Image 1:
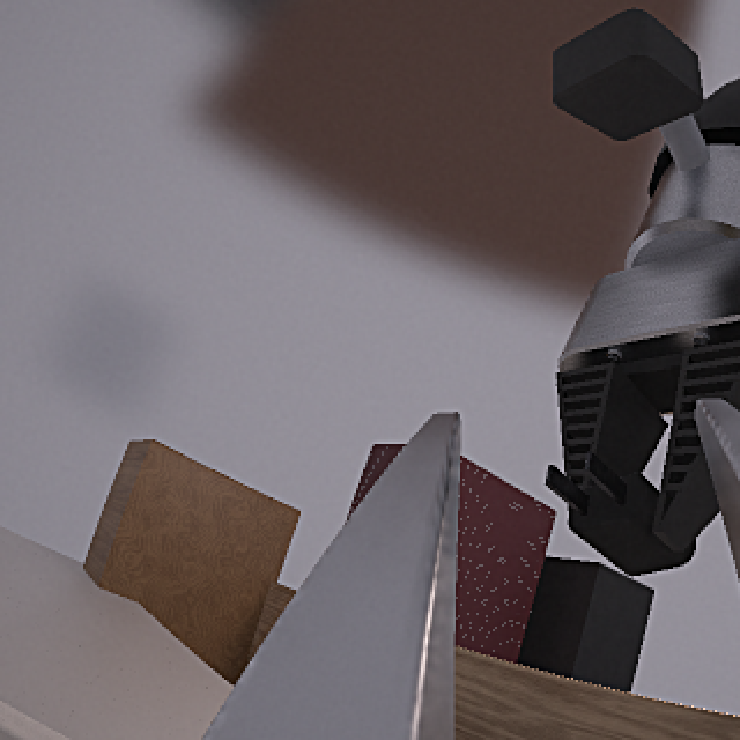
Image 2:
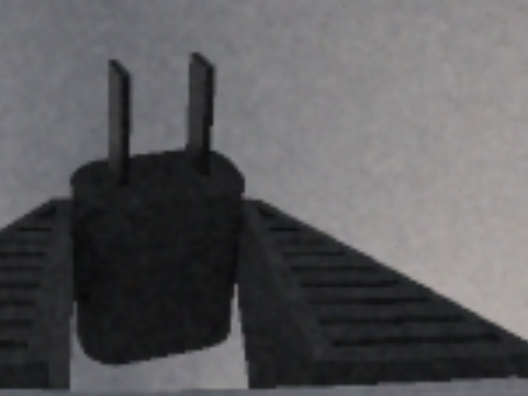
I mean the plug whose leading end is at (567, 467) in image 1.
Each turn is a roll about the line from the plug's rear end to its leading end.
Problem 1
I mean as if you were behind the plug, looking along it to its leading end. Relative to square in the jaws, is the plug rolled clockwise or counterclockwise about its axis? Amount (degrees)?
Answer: clockwise, 16.2°
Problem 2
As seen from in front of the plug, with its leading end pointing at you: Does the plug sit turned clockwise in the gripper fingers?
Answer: no
